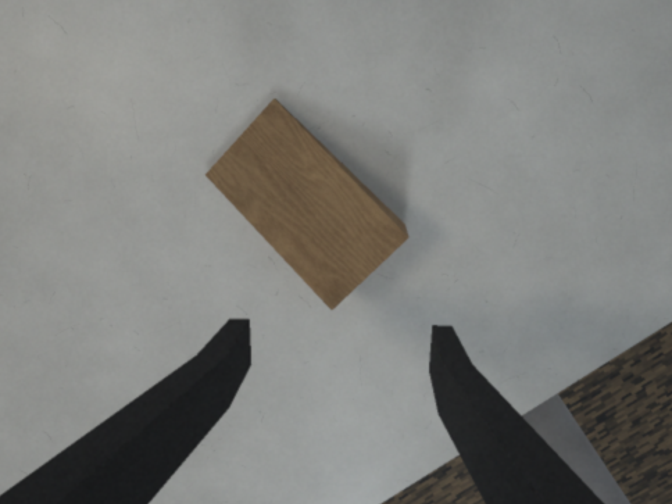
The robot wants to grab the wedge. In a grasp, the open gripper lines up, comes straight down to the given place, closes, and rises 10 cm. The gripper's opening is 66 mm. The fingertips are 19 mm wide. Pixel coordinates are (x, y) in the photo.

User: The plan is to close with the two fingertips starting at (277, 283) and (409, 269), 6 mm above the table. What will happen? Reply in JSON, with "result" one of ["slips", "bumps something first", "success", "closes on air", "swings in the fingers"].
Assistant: {"result": "slips"}
